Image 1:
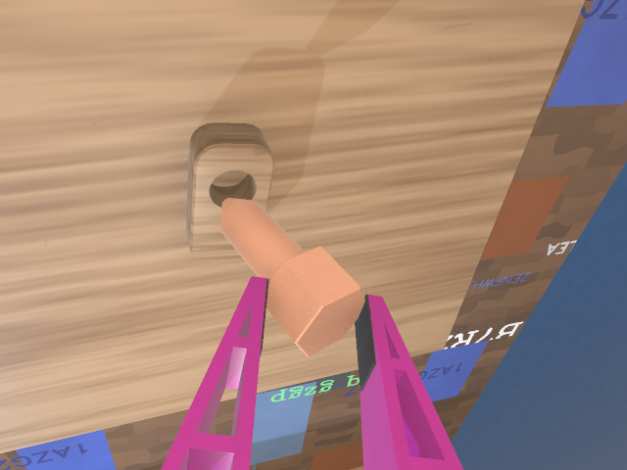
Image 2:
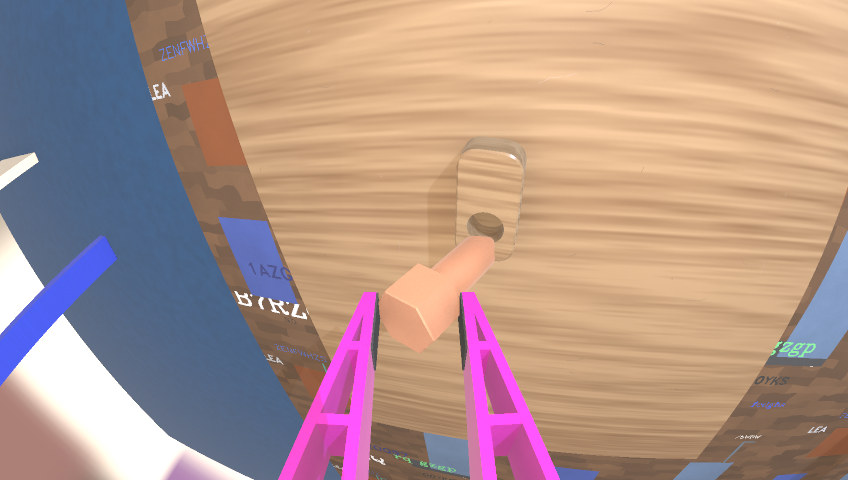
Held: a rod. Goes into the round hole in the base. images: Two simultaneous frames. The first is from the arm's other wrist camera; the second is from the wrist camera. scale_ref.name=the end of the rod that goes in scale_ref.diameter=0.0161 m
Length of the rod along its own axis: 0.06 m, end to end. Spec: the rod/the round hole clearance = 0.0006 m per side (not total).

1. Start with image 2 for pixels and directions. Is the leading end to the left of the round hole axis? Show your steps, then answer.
Leading end at (489, 241), round hole at (485, 228)
Gap along the axis ≈ 8.4 mm
Pushed straight in, it lands at (492, 230)
Its miss has a component of 7.8 px to the right
Scale that way ≈ 2.2 px/mm
Offset = 7.8 / 2.2 = 3.5 mm
Answer: no
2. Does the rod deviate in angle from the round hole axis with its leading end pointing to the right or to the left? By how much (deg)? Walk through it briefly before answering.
Leading end at (489, 241)
50 mm back along its center line: (419, 308)
If it were straight, that would be at (464, 325)
The difference has a component of 49.2 px to the left
At about 2.82 px/mm, that's 49.2 / 2.82 = 17.4 mm
Its rear end leans asin(17.4 / 50) = 20° that way, so its leading end points to the right
Answer: right, 20 degrees
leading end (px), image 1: (227, 203)
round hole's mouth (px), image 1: (233, 190)
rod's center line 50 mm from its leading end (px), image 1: (313, 300)
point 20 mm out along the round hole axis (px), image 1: (243, 225)
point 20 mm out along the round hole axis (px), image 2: (476, 255)
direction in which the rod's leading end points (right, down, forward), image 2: [0.61, -0.49, 0.62]
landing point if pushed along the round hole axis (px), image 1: (223, 188)
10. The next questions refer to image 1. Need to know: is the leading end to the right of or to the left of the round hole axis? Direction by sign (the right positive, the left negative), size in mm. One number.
-3.2
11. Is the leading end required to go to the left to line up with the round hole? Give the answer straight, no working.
no
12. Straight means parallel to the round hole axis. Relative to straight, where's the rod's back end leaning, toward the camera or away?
It's leaning away from the camera.
